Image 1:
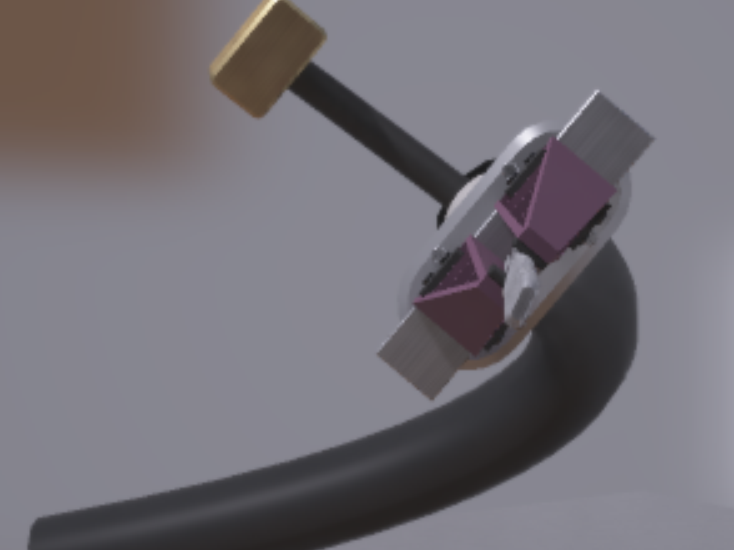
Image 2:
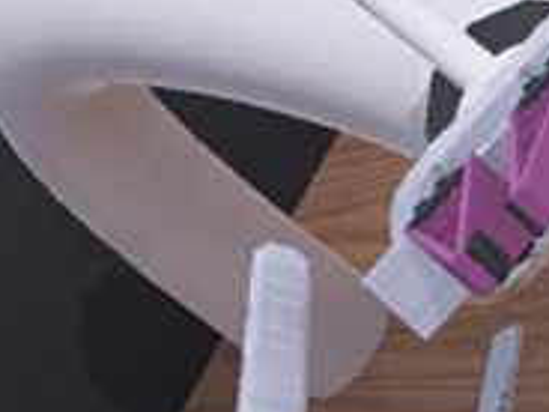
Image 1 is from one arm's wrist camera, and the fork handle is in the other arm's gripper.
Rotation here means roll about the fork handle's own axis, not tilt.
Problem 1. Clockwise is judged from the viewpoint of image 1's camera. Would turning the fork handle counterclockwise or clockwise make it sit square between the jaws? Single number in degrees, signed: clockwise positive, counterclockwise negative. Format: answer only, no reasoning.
16

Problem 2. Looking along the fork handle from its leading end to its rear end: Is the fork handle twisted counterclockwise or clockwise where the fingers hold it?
counterclockwise
